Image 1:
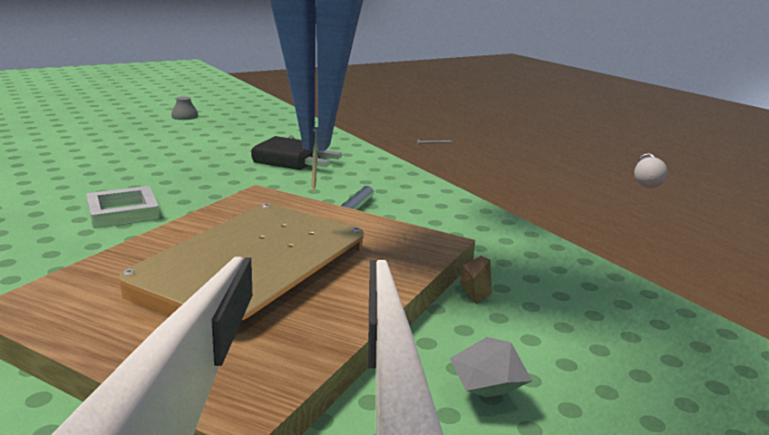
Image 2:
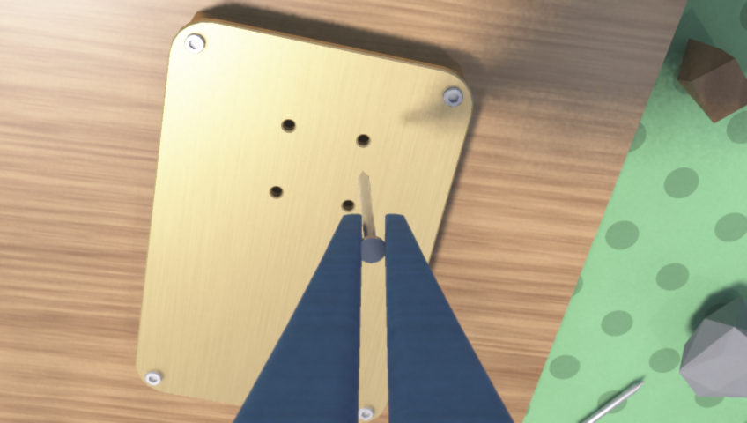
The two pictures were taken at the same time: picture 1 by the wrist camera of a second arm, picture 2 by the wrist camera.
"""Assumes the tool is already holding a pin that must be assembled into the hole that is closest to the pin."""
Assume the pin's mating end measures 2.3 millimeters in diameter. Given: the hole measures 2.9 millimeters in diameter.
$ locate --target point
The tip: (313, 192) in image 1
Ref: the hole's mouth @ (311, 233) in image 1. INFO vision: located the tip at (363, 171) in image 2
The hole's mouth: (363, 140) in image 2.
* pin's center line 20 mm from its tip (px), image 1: (315, 153)
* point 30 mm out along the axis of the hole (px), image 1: (310, 177)
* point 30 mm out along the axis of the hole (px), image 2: (361, 201)
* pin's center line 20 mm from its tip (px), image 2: (367, 216)
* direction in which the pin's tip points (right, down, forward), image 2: [-0.06, -0.46, 0.88]
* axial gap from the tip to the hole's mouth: 21.5 mm
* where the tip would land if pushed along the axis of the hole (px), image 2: (364, 130)
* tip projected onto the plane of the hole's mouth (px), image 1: (313, 231)

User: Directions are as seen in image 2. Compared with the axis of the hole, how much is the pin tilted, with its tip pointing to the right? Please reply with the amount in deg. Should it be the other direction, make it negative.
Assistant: -3

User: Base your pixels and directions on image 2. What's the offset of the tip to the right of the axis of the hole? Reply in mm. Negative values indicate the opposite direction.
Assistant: 0.1

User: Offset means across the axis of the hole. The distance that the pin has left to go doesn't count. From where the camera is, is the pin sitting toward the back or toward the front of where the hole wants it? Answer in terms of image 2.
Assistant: front

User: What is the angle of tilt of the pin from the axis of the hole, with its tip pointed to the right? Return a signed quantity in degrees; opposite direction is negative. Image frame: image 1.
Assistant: -3

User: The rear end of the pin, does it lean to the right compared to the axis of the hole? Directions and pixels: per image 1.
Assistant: yes
